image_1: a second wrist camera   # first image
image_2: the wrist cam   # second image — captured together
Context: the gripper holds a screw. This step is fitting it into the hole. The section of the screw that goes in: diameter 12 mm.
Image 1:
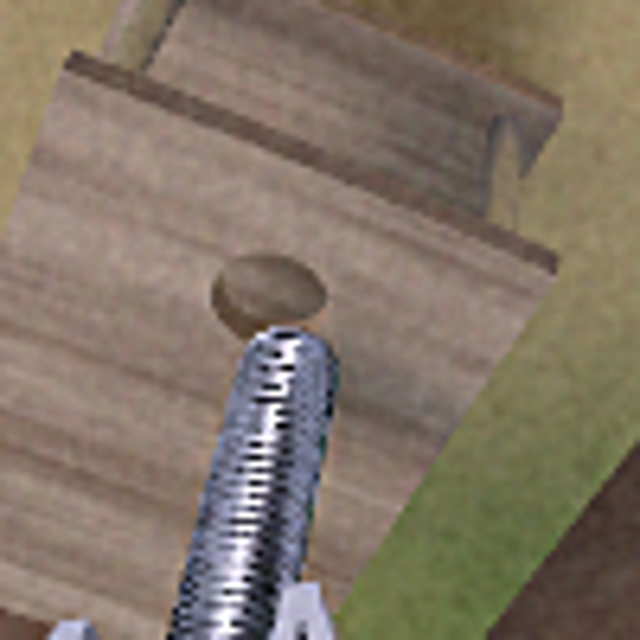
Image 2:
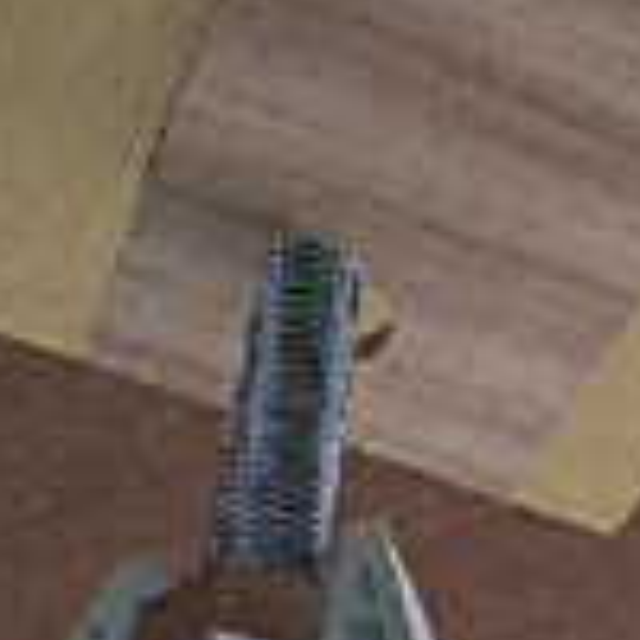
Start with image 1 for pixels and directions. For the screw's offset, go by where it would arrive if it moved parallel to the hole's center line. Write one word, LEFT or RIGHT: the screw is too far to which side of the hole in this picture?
RIGHT

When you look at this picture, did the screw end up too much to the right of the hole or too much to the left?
right

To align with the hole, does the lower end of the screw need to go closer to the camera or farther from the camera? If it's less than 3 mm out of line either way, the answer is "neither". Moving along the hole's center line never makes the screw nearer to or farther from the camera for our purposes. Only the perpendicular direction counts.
closer

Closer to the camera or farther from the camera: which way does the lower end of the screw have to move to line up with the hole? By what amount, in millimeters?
closer, 7 mm

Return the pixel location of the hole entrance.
(269, 301)

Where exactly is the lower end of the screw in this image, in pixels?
(291, 365)

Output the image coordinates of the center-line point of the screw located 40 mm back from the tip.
(232, 618)

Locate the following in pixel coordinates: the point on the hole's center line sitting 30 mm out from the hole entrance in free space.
(222, 477)

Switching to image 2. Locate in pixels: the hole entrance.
(336, 320)

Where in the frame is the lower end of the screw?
(311, 274)

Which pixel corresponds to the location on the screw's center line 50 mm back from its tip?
(259, 605)

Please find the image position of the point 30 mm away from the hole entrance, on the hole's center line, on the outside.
(312, 499)

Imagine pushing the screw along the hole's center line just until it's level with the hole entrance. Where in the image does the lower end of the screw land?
(313, 266)

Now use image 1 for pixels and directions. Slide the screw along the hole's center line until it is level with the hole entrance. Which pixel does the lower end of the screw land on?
(293, 357)

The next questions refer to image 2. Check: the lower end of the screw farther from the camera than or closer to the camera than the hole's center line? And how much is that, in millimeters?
closer, 7 mm

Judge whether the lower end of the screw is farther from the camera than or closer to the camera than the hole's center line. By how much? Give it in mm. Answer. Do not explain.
closer, 7 mm

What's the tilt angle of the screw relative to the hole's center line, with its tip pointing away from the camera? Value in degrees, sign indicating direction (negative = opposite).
0
